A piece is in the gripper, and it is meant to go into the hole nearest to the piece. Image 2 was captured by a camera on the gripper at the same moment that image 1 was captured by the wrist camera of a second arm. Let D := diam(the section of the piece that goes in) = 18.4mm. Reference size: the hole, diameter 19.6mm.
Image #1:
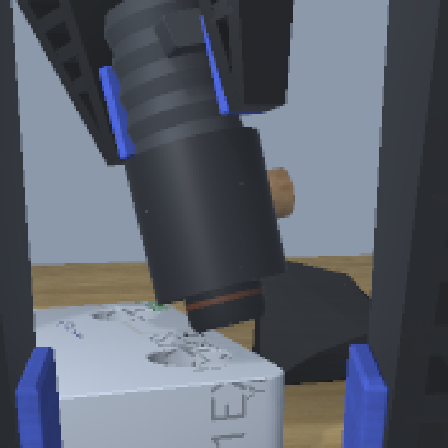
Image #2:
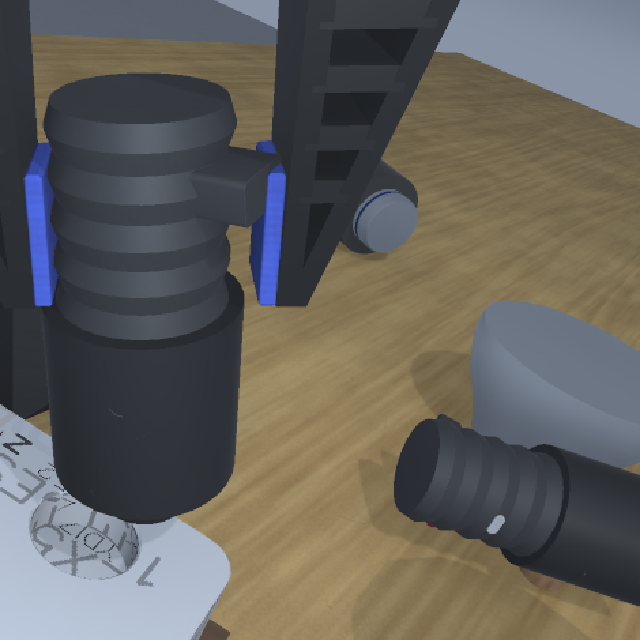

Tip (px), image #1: [230, 325]
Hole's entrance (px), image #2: [85, 531]
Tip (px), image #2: [144, 490]
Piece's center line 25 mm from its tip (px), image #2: [143, 374]
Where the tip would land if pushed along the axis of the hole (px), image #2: [132, 520]
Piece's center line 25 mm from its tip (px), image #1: [206, 215]
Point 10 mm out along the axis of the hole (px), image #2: [100, 490]
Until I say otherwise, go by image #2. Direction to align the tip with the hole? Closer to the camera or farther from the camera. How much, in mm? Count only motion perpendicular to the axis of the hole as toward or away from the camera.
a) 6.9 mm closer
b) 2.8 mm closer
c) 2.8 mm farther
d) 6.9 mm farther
a
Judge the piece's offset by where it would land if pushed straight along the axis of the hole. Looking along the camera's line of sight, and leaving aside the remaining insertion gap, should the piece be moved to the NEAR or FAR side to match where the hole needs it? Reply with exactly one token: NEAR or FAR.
NEAR
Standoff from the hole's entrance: 7.6 mm
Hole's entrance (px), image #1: [188, 356]
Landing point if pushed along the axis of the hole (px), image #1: [230, 357]
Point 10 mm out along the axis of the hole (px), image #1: [188, 313]
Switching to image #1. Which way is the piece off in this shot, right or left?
It's off to the right.
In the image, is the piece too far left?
No
